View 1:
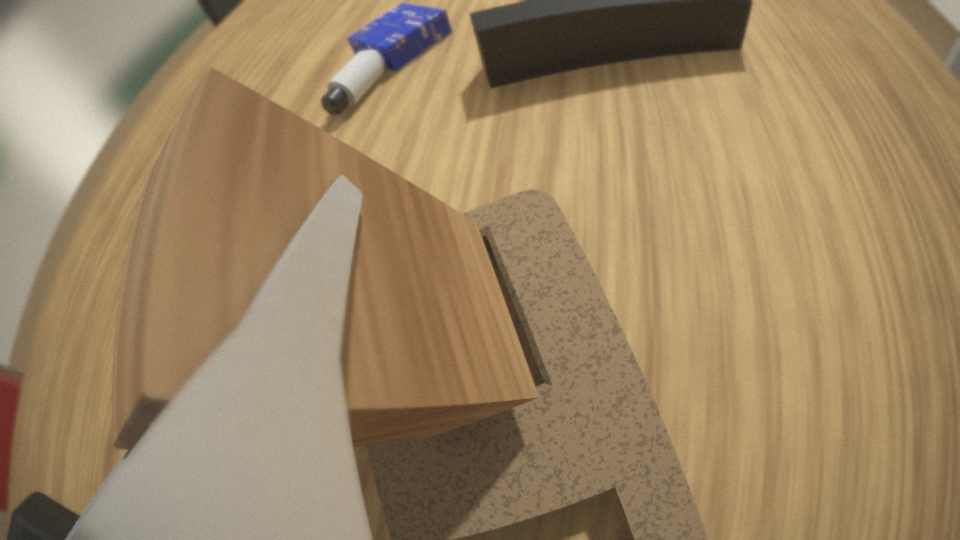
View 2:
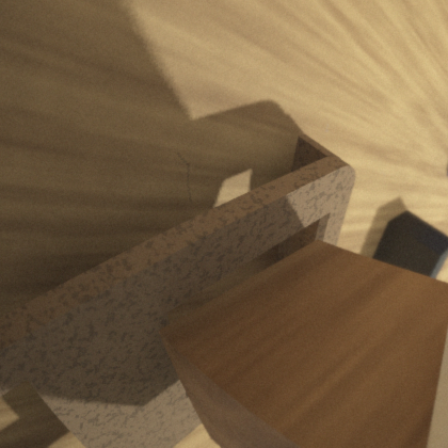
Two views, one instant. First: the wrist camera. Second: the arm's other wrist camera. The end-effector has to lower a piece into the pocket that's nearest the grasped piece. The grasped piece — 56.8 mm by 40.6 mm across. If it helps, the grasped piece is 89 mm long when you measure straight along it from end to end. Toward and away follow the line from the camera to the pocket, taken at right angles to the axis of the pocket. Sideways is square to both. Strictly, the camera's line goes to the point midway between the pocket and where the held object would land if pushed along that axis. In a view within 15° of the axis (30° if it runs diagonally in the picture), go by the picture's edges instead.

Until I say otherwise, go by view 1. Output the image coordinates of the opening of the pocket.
(453, 323)

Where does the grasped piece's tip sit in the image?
(451, 331)

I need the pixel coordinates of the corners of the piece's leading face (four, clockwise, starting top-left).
(389, 282), (476, 225), (537, 395), (427, 436)

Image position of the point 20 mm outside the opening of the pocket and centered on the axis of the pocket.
(435, 300)

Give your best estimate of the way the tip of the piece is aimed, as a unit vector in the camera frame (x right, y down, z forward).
[0.53, 0.24, 0.81]

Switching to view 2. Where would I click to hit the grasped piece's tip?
(260, 338)

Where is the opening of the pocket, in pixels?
(254, 307)

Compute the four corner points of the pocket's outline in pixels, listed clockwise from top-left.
(171, 315), (325, 219), (306, 300), (189, 392)

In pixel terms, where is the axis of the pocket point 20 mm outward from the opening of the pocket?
(302, 349)

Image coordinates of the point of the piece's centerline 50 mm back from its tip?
(409, 417)

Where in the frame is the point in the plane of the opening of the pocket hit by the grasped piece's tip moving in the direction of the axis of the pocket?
(239, 318)

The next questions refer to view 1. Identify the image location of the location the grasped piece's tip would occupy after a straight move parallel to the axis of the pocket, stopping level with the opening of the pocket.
(458, 339)

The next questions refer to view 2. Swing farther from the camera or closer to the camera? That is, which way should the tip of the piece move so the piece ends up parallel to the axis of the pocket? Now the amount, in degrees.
closer, 21.2°

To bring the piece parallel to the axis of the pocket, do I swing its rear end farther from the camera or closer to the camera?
farther

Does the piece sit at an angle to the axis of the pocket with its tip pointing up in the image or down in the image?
down

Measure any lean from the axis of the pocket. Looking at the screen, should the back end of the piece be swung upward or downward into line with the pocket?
downward

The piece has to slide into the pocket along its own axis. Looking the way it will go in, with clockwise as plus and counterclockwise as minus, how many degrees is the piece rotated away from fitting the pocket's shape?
+1.6°

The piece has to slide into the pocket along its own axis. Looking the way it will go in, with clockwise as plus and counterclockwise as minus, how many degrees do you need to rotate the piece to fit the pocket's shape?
-1.6°

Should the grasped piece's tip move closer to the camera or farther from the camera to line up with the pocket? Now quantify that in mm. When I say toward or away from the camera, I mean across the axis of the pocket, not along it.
farther, 2.8 mm

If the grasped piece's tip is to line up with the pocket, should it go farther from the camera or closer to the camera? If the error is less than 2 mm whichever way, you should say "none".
farther
